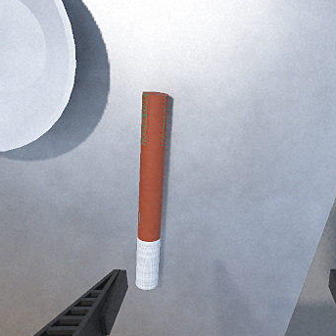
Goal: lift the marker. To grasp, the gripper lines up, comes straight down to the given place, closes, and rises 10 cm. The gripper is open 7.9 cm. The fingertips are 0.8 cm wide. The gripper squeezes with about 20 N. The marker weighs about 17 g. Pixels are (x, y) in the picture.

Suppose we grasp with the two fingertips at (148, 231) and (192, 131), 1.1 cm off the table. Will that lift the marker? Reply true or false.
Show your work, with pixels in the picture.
Way in: a finger hits the marker at (147, 237).
Answer: false
